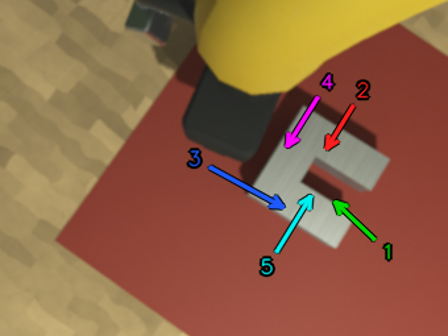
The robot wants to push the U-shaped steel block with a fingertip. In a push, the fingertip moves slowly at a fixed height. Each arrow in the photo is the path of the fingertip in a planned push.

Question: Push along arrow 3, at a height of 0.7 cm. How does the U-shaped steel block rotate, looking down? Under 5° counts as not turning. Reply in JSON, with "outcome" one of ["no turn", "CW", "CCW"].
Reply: {"outcome": "CCW"}
